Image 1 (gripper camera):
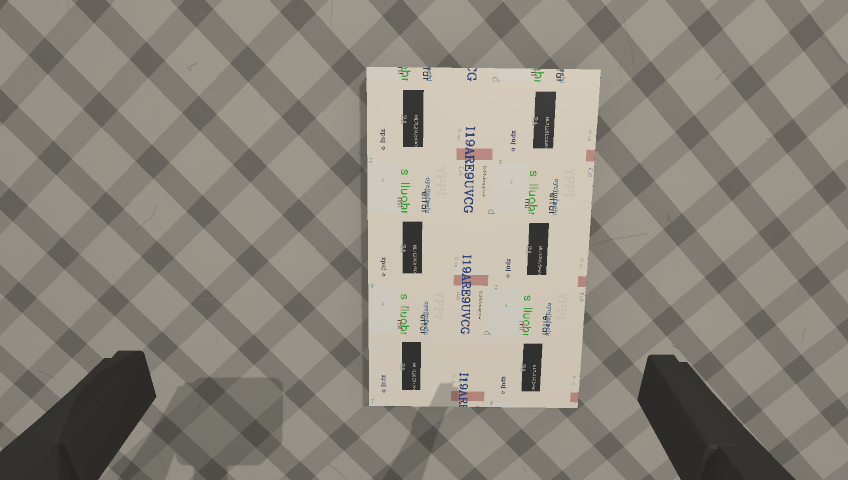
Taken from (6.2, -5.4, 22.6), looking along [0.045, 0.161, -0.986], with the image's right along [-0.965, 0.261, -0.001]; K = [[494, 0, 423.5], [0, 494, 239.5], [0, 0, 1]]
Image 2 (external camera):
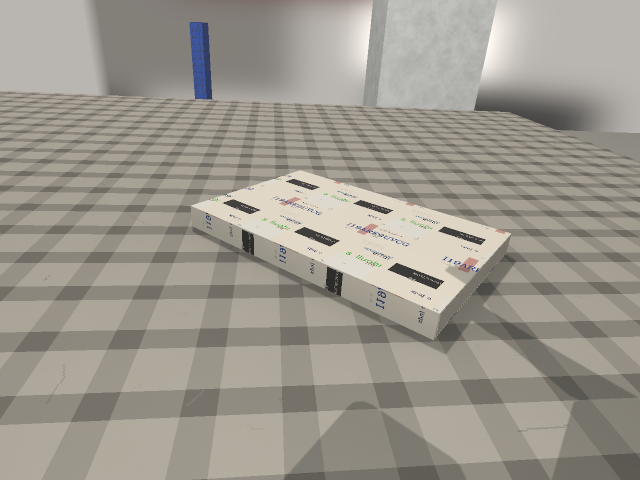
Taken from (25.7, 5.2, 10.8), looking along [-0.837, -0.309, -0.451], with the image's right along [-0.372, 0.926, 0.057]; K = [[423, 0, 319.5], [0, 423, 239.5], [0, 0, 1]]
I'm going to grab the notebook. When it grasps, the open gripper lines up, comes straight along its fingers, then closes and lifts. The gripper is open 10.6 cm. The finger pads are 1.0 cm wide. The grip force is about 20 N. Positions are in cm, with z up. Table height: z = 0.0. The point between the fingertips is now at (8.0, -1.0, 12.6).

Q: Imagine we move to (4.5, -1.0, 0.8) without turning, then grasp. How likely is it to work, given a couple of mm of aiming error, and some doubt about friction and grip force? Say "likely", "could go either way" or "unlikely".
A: could go either way
